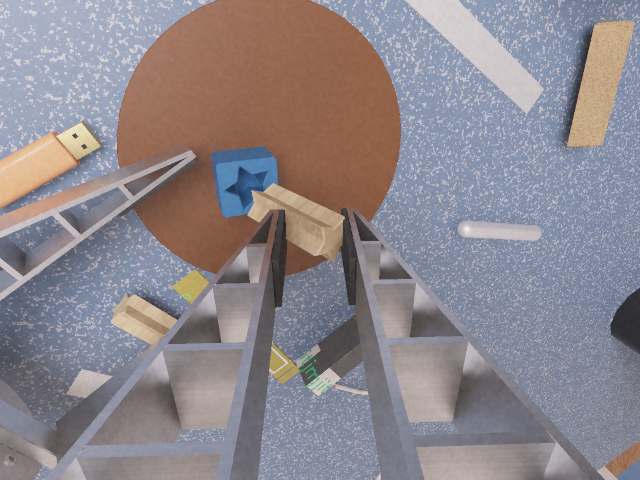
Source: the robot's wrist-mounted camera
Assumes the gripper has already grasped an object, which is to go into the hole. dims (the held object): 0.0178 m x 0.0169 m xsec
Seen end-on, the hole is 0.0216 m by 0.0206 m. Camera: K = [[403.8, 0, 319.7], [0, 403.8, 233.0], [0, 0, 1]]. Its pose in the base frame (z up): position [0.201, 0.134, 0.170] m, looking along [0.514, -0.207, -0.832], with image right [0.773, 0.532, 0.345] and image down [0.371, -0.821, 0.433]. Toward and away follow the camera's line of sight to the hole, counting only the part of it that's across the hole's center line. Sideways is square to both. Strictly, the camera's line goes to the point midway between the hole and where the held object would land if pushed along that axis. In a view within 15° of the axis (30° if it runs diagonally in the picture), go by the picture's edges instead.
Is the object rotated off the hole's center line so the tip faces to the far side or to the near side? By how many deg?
9 degrees to the near side
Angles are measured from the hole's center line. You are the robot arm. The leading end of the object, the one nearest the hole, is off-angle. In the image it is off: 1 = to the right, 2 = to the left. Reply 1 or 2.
2
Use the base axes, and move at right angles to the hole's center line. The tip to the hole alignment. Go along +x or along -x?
-x
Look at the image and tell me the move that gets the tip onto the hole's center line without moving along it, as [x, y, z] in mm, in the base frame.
[-1.4, -1.4, 0.0]
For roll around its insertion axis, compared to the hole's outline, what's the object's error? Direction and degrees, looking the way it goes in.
Counterclockwise 19°
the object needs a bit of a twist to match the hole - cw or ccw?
cw
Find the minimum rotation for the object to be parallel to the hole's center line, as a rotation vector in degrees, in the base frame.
[12, -17, 0]
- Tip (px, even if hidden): (263, 202)
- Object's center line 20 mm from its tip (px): (291, 217)
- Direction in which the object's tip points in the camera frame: [-0.66, -0.35, 0.67]
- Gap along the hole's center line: 20.4 mm
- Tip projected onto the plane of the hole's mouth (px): (253, 186)
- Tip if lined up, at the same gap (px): (259, 204)
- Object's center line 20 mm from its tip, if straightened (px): (275, 221)
